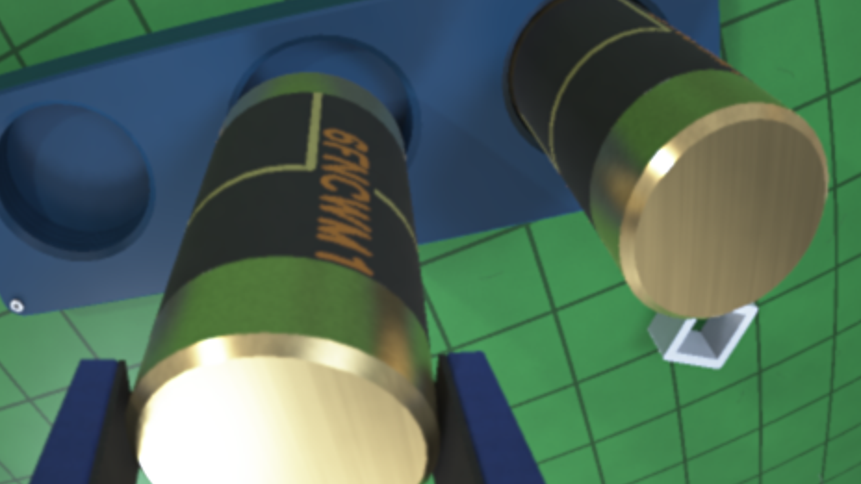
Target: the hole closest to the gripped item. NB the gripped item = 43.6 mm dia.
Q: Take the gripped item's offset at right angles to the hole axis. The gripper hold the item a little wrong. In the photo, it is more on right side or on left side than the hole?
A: Left side
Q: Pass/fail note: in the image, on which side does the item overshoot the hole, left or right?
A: Left
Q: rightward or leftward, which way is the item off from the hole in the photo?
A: leftward
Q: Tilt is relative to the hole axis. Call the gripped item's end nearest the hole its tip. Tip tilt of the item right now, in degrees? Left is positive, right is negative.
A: -3°
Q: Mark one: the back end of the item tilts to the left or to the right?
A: left
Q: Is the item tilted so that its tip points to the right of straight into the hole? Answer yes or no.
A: yes
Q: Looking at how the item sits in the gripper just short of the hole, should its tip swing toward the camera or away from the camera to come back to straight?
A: Its tip should swing 2° away from the camera.
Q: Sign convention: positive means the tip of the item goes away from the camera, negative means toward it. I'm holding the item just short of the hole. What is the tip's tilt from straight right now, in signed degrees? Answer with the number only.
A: -2
